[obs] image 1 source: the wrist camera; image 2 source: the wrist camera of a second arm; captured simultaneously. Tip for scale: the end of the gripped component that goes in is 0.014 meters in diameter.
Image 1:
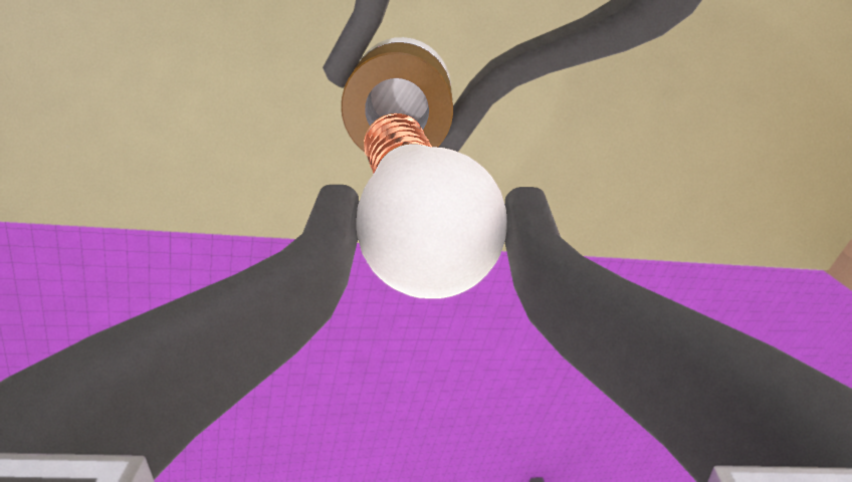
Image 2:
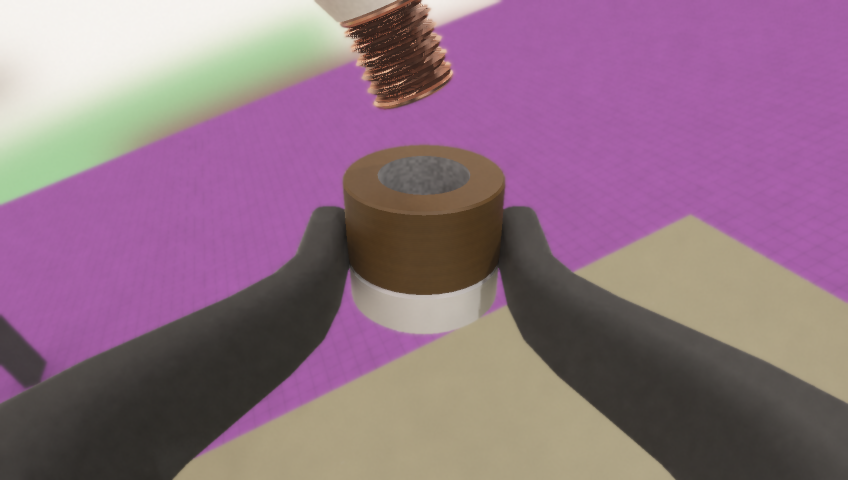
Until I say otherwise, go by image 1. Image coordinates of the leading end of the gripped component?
[393, 139]
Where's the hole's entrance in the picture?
[396, 110]
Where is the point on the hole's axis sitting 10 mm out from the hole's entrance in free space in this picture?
[394, 122]
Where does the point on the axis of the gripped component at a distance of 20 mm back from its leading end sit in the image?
[416, 190]
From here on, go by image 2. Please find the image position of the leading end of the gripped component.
[414, 91]
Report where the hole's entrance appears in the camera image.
[423, 174]
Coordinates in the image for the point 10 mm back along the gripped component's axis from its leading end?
[390, 29]
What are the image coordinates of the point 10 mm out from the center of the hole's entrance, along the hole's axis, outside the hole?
[423, 116]
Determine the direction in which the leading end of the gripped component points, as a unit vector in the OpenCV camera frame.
[0.36, 0.81, 0.47]
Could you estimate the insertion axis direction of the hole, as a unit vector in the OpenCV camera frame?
[0.00, 0.85, 0.52]
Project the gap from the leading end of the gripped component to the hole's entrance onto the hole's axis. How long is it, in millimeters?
13.2 mm
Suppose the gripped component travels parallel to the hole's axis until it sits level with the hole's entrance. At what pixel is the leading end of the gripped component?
[415, 167]
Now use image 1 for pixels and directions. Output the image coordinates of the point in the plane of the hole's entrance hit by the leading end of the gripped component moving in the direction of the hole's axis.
[396, 122]
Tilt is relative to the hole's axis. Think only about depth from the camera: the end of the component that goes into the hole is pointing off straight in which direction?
Toward the camera
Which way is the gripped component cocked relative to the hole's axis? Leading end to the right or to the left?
left
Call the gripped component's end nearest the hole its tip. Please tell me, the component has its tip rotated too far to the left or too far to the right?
Too far to the left.
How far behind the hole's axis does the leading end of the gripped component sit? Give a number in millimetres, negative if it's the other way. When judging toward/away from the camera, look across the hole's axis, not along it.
+2.9
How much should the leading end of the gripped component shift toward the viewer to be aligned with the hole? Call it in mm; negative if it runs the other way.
+2.9
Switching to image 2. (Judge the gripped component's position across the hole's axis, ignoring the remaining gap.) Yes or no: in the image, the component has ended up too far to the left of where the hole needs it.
Yes
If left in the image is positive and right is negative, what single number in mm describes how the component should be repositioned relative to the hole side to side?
-1.5 mm
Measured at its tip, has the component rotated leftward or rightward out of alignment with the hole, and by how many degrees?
Rightward, 21°
